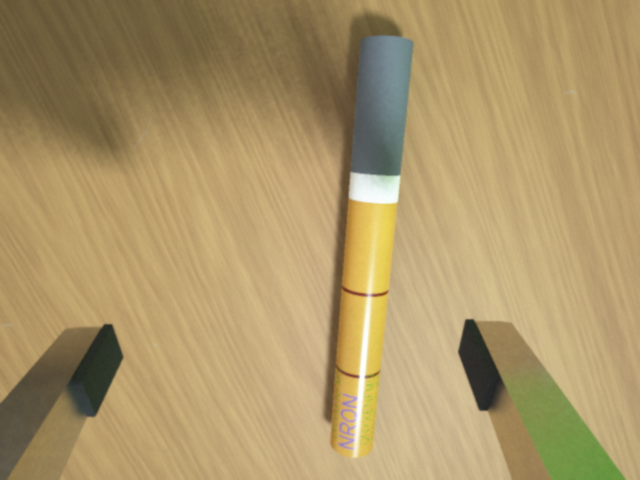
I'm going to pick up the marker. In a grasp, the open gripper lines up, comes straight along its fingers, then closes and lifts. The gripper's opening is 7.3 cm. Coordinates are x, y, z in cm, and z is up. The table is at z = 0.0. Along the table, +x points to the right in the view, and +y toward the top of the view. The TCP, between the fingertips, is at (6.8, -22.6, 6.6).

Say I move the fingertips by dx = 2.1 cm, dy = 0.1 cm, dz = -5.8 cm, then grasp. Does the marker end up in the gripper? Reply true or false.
true

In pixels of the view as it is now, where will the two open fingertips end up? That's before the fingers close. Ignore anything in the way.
(254, 262) and (470, 259)

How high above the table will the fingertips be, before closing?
0.8 cm
